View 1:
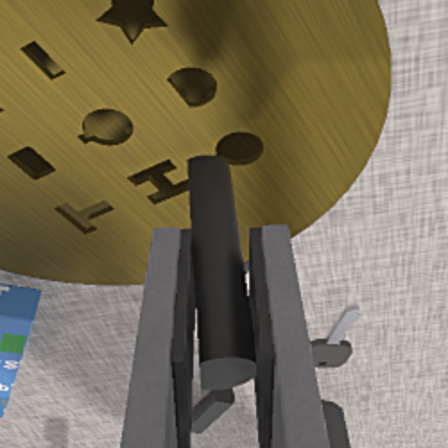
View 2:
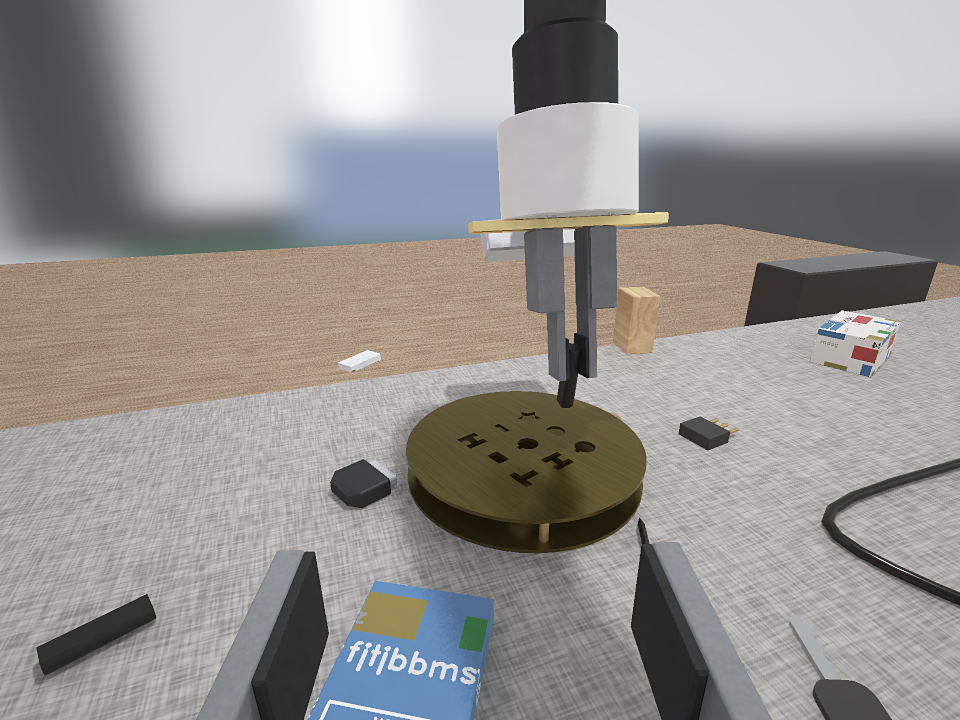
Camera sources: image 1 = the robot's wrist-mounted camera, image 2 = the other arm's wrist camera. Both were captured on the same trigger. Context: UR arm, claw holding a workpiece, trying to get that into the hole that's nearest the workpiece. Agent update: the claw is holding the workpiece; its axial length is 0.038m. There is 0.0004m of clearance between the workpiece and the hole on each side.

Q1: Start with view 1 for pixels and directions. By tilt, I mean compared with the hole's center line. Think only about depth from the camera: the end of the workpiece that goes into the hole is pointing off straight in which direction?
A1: Toward the camera

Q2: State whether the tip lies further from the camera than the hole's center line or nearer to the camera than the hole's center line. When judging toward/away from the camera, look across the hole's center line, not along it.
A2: further

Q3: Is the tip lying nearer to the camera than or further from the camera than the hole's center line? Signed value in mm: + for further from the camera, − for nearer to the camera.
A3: 4.9

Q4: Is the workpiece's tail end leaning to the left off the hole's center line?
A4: no

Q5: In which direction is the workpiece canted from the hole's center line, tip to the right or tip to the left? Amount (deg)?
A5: 3.4 degrees left

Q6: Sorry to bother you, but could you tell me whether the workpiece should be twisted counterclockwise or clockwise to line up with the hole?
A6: Counterclockwise

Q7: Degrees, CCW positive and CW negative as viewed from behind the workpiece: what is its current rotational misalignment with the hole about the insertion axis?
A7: -28.9°
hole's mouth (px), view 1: [191, 88]
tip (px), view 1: [203, 173]
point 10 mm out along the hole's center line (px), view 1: [191, 116]
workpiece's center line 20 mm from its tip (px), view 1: [211, 262]
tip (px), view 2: [563, 403]
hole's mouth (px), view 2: [555, 430]
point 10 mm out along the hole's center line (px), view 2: [556, 417]
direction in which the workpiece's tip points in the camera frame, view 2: [-0.07, 0.91, 0.41]
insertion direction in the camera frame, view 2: [0.00, 0.92, 0.38]
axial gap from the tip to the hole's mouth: 22.1 mm
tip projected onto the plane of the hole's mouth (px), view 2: [561, 434]
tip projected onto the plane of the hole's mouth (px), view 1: [202, 103]

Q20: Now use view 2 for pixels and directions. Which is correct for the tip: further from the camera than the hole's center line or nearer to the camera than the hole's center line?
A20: nearer

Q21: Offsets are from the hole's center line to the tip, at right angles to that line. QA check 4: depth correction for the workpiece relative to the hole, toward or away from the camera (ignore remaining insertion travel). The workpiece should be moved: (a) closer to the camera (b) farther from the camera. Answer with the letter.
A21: b
